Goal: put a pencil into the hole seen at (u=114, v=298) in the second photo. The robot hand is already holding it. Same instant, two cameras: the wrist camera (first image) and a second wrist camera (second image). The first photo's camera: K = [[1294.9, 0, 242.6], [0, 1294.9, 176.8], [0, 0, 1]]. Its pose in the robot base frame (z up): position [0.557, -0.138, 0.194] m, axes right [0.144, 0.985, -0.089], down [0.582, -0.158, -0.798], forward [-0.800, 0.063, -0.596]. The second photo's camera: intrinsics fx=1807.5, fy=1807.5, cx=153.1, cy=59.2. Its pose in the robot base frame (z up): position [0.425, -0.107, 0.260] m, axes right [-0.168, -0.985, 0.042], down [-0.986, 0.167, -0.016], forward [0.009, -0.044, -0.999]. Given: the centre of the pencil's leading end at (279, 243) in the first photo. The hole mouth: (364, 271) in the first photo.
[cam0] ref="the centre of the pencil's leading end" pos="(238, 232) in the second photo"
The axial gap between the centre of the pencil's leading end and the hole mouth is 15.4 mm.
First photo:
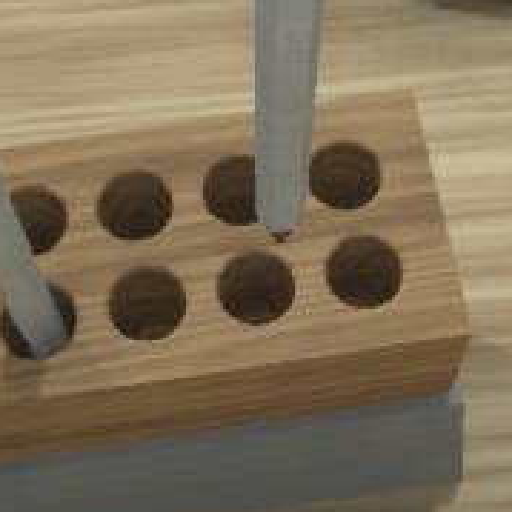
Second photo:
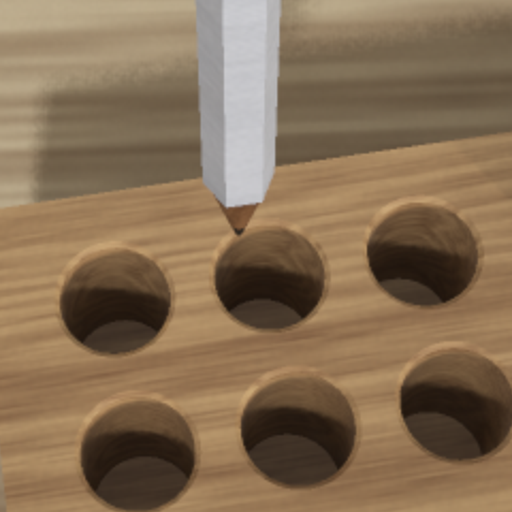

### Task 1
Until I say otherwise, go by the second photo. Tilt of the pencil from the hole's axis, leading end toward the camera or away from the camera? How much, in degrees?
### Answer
toward, 4°
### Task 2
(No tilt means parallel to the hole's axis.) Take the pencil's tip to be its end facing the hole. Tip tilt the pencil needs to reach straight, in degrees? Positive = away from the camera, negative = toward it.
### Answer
+4°
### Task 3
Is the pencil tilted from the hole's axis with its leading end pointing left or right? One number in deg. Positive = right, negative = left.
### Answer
1
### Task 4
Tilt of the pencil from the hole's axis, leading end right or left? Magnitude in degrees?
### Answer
right, 1°
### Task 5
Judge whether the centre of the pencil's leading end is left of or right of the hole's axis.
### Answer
right
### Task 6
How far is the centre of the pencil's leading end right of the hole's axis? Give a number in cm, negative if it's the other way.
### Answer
1.39
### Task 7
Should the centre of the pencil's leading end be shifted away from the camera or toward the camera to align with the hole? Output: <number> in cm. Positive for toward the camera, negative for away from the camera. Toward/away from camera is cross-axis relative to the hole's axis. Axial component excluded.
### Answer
0.12
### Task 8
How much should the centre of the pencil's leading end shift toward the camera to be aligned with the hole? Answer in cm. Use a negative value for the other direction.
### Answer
0.12
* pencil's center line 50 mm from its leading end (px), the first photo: (285, 91)
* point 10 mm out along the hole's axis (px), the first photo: (368, 246)
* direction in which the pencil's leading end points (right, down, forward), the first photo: [0.01, 0.40, 0.92]
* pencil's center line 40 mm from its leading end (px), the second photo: (238, 36)
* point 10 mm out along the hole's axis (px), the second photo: (110, 267)
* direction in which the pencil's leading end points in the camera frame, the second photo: [0.04, 0.51, 0.86]
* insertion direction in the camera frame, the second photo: [0.03, 0.45, 0.89]
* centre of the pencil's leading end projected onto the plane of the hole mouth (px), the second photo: (236, 282)
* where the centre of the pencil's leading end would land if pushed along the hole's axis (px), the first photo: (279, 282)
